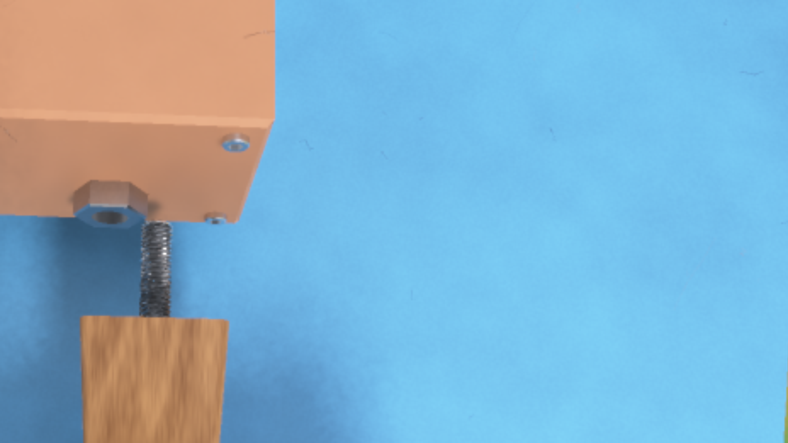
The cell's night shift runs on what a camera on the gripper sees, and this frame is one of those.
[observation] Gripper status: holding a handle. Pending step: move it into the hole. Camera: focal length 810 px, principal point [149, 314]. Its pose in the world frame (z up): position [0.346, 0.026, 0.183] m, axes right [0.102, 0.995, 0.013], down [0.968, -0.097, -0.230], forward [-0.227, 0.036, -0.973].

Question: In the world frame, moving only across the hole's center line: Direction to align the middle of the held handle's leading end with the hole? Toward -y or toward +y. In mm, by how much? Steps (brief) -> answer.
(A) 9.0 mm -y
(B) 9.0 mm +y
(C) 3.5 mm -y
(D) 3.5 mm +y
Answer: Move to the right ≈ -9.1 mm, along [0.14, 0.99, -0.02]
Move away from the viewer ≈ 1.9 mm, along [0.00, -0.02, -1.00]
y: -9.1 × 0.99 + 1.9 × -0.02 = -9.0 mm
Answer: A
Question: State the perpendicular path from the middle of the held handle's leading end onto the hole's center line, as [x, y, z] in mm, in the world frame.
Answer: [-1.3, -9.1, -1.7]
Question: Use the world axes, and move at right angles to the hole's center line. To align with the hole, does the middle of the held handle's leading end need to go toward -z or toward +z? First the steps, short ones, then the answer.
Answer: Move to the right ≈ -9.1 mm, along [0.14, 0.99, -0.02]
Move away from the viewer ≈ 1.9 mm, along [0.00, -0.02, -1.00]
z: -9.1 × -0.02 + 1.9 × -1.0 = -1.7 mm
Answer: -z
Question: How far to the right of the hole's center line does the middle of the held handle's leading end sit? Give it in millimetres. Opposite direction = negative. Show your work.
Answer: Tip at [157, 225], hole at [109, 217]
Gap along the axis ≈ 1.8 mm
Pushed straight in, it lands at [157, 216]
Its miss has a component of 47.5 px to the right
Scale that way ≈ 5.2 px/mm
Offset = 47.5 / 5.2 = 9.1 mm
Answer: 9.1
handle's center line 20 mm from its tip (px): [154, 325]
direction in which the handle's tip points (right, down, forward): [0.03, -0.95, 0.30]
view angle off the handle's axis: 66°
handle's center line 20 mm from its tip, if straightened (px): [153, 327]
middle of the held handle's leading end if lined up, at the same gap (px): [109, 226]
